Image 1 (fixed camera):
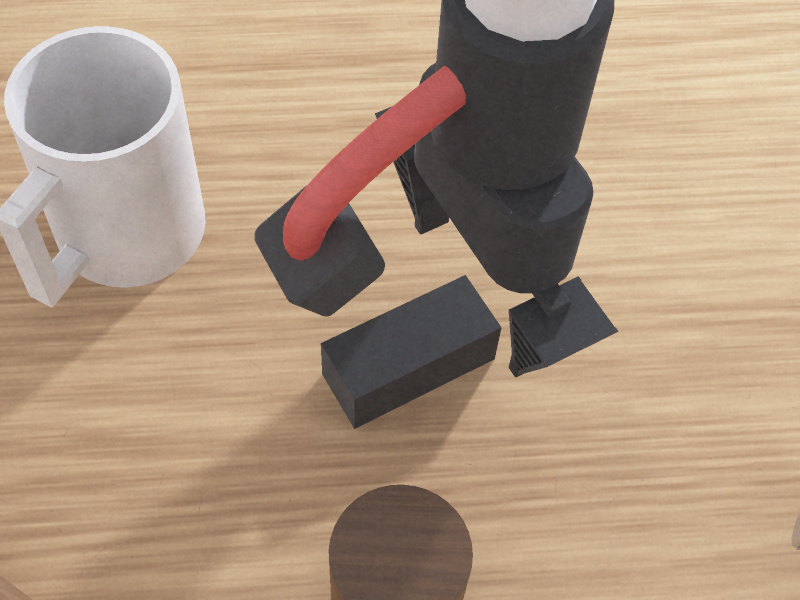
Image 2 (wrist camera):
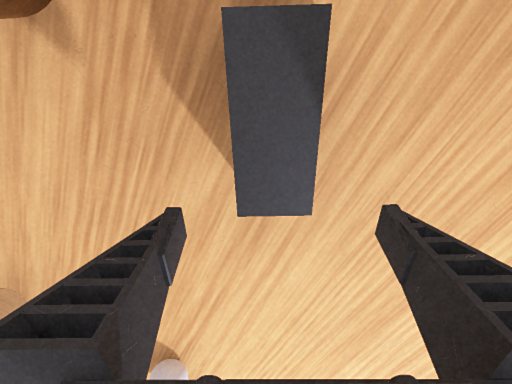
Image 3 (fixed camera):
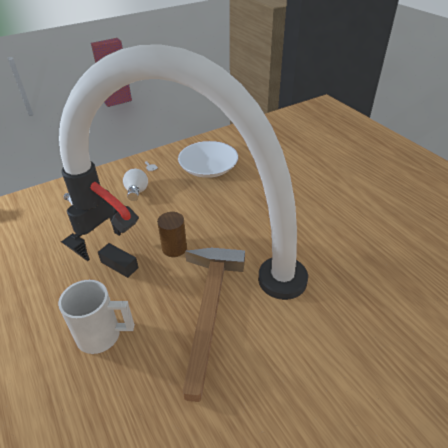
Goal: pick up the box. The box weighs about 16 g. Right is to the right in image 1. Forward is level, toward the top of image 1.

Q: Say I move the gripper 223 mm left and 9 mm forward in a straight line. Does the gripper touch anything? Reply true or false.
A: true
